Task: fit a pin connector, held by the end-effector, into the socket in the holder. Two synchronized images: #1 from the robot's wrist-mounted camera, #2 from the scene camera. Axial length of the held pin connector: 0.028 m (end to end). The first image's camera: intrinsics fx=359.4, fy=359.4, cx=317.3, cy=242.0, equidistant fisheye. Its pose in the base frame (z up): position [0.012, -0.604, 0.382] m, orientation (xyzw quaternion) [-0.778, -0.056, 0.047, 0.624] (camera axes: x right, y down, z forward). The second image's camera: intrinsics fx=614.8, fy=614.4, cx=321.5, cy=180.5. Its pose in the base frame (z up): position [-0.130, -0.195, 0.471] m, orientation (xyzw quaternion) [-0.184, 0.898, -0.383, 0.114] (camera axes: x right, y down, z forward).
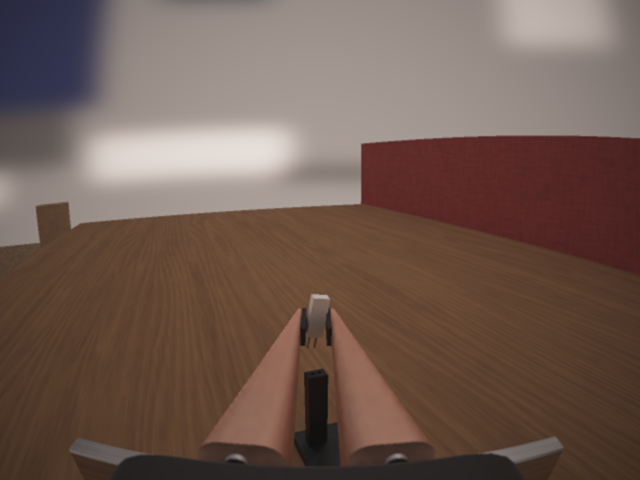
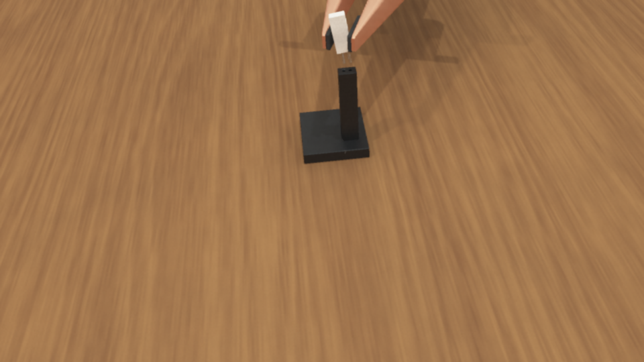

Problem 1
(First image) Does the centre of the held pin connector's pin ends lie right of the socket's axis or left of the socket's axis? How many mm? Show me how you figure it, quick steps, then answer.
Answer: Tip at x=310, y=347, socket at x=316, y=373
Gap along the axis ≈ 10.0 mm
Pushed straight in, it lands at x=310, y=364
Its miss has a component of 5.1 px left
Scale that way ≈ 2.04 px/mm
Offset = 5.1 / 2.04 = 2.5 mm
Answer: 2.5 mm left
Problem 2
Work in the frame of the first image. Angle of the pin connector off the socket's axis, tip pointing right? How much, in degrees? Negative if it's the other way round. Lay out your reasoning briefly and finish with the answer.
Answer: Tip at x=310, y=347
20 mm back along its center line: x=317, y=311
If it were straight, that would be at x=310, y=310
The difference has a component of 7.5 px right
At about 2.14 px/mm, that's 7.5 / 2.14 = 3.5 mm
Its back end leans asin(3.5 / 20) = 10° that way, so its tip points left
Answer: -10
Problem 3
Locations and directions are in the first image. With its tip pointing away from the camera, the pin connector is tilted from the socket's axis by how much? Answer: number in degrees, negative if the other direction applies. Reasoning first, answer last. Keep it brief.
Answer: If it were straight, the pin connector would be seen about 61° from end-on
It's seen about 60° from end-on
Its back end leans 61 - 60 = 1° closer to the camera, so its tip points farther from the camera
Answer: +1
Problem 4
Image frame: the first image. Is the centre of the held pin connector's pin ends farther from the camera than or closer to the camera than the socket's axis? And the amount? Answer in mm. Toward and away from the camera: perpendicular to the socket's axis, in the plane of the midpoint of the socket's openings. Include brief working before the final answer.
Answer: The first image: tip at x=310, y=347, socket at x=316, y=373
The second image: tip at x=347, y=62, socket at x=347, y=70
Let g be the gap along the axis, d the offset away from the first image's camera, and s the offset to the right in the first image
s ≈ -2.5 mm
In the first image it looks 12.6 mm out along the axis: 0.84 g + 0.55 d = 12.6
In the second image it looks 3.9 mm out along the axis: 0.84 g - 0.52 d + 0.14 s = 3.9
Solving: g = 9.9 mm, d = 7.8 mm
Answer: 7.8 mm farther
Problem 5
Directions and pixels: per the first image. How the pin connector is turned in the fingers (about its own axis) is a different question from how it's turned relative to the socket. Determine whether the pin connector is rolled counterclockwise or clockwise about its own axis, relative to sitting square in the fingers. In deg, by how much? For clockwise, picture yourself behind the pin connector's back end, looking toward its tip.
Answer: Can't tell exactly from this view: somewhere between 14 degrees clockwise and 29 degrees counterclockwise. A closer look or another angle would help.
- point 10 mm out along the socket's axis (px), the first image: x=315, y=355
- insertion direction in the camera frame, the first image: [0.00, 0.98, 0.22]
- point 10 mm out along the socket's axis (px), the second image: x=346, y=54
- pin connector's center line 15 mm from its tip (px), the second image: x=341, y=37
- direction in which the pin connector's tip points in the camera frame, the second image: [0.23, 0.76, 0.61]
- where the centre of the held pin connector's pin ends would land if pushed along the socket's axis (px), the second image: x=348, y=78
